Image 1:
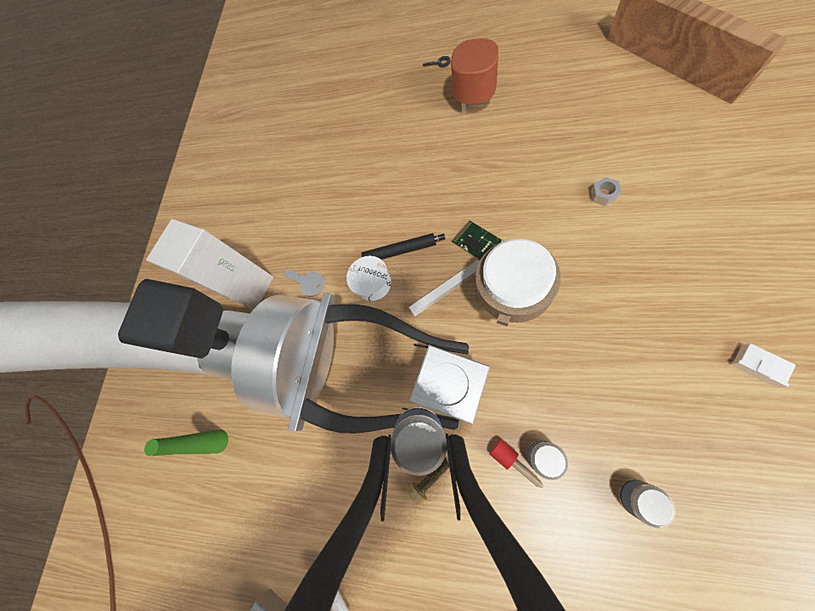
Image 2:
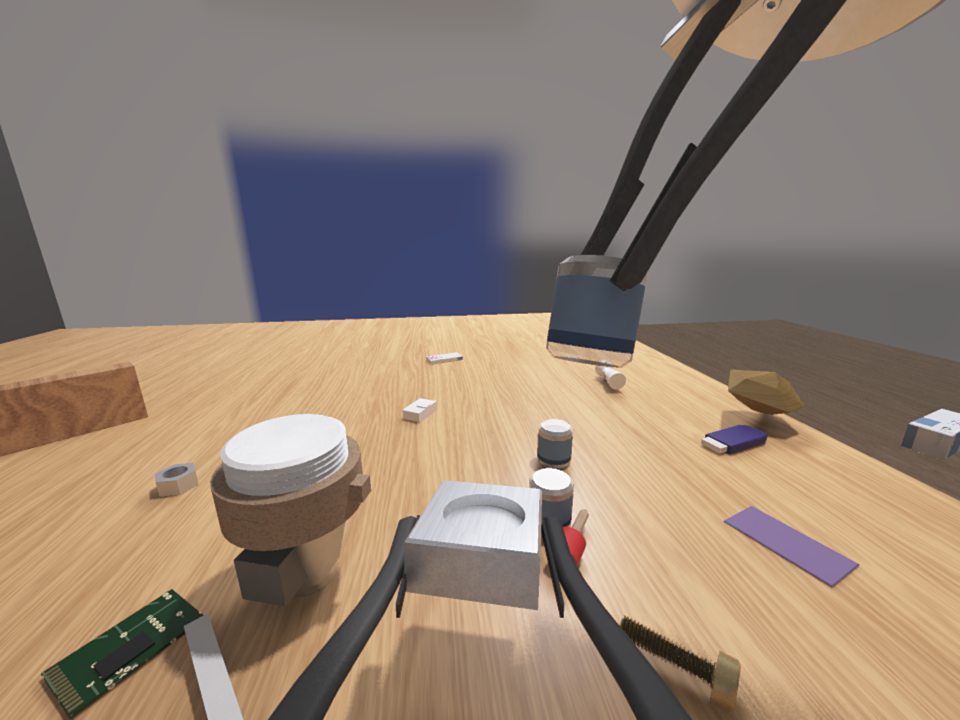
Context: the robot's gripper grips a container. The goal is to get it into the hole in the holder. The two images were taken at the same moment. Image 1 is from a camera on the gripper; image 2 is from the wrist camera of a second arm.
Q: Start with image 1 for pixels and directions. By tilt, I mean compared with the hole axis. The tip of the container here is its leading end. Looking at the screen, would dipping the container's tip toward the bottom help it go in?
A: Yes
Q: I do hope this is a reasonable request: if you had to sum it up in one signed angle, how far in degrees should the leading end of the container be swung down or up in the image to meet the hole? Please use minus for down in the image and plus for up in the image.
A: -7°
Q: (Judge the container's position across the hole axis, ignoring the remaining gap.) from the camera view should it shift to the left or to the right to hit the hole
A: to the right
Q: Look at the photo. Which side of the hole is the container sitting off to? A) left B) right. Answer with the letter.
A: A
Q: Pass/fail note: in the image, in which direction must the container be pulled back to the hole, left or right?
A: Right
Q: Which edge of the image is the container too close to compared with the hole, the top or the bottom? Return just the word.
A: bottom
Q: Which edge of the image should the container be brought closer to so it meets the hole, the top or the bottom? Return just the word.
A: top
